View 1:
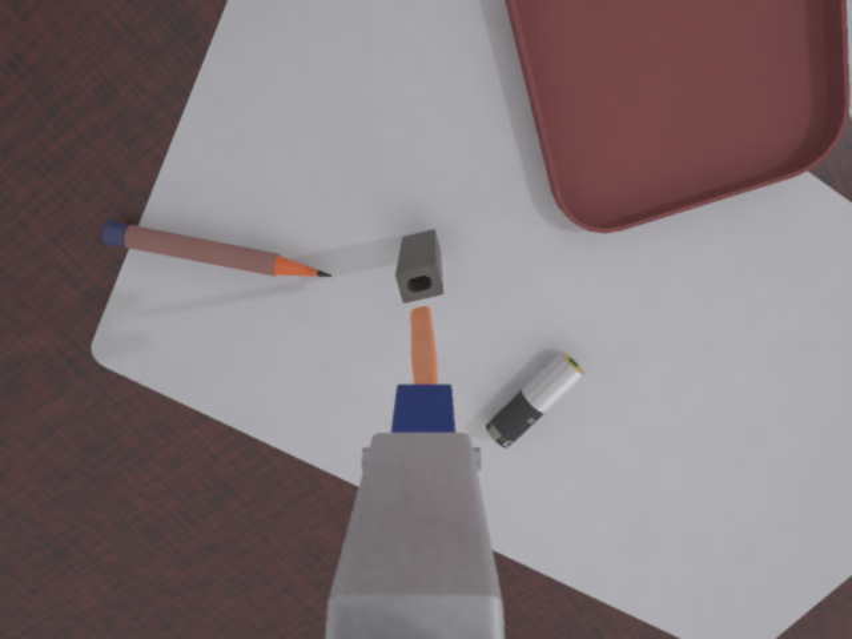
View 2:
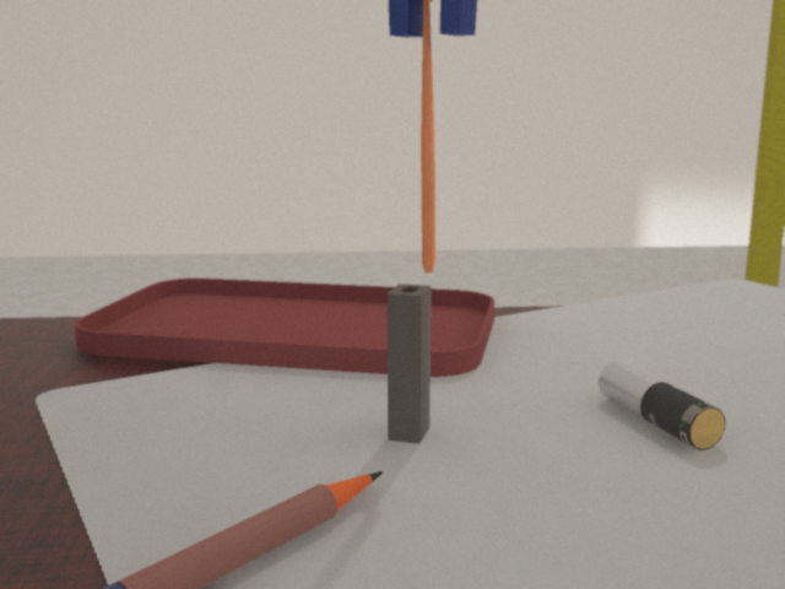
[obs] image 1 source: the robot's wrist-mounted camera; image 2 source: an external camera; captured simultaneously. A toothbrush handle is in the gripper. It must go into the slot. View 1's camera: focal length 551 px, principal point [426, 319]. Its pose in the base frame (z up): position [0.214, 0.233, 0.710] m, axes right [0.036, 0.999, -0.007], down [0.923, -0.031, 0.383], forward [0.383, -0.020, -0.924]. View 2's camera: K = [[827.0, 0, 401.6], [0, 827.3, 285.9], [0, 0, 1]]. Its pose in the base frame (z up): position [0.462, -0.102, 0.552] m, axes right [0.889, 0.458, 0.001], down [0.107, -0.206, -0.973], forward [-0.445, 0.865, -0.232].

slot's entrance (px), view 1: [419, 284]
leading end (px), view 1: [420, 309]
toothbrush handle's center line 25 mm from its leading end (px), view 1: [422, 329]
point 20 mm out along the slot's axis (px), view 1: [418, 298]
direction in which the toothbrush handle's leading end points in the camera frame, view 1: [-0.03, -0.35, 0.94]
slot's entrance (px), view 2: [409, 289]
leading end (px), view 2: [429, 271]
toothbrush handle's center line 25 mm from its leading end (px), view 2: [428, 216]
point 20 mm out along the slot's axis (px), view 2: [409, 246]
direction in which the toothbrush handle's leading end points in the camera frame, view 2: [0.01, 0.98, 0.18]
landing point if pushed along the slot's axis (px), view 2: [428, 291]
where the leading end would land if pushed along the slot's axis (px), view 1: [420, 302]
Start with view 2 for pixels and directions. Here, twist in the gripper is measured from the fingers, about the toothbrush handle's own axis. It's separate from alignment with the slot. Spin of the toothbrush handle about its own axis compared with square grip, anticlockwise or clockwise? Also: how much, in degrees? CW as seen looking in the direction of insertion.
anticlockwise, 14°
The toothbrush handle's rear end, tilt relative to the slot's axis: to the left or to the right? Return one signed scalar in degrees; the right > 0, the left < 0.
-1
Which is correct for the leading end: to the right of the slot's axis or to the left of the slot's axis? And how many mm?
right, 8.7 mm
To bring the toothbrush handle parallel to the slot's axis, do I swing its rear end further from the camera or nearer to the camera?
nearer
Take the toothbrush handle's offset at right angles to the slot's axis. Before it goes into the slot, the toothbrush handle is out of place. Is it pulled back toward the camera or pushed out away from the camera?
Pulled back
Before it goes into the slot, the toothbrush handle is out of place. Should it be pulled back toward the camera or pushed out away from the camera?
Pushed out
